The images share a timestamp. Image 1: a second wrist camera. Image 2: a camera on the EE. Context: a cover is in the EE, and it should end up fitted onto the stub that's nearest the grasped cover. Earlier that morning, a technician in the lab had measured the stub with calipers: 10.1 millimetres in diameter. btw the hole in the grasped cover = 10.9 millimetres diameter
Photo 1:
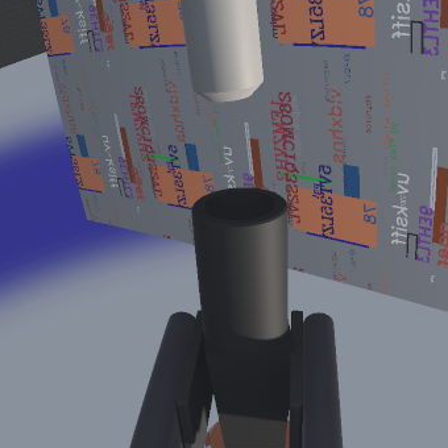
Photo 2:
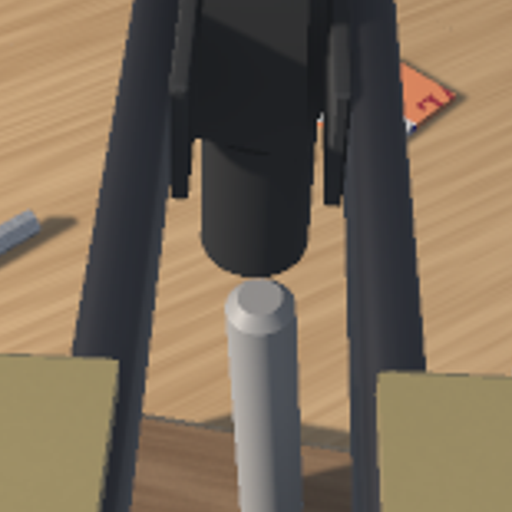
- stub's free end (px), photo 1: [229, 95]
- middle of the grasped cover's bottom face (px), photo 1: [239, 204]
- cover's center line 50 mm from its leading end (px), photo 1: [252, 439]
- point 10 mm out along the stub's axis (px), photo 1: [237, 159]
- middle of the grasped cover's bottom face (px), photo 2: [254, 236]
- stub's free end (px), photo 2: [260, 297]
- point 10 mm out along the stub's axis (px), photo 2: [257, 247]
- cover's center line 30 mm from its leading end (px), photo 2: [262, 65]
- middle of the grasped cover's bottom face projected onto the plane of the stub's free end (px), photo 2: [259, 317]
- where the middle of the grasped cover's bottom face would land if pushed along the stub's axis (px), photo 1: [226, 102]
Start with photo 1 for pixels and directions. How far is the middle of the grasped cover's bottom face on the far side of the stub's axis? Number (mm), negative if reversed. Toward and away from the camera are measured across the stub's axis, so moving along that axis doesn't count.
-3
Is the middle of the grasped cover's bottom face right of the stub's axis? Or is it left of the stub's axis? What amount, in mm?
0 mm
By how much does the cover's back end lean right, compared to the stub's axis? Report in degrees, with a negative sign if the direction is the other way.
-4
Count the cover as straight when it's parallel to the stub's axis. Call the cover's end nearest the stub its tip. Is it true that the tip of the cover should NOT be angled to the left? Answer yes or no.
no
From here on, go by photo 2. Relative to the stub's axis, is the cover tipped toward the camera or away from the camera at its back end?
toward
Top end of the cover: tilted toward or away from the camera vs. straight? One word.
toward
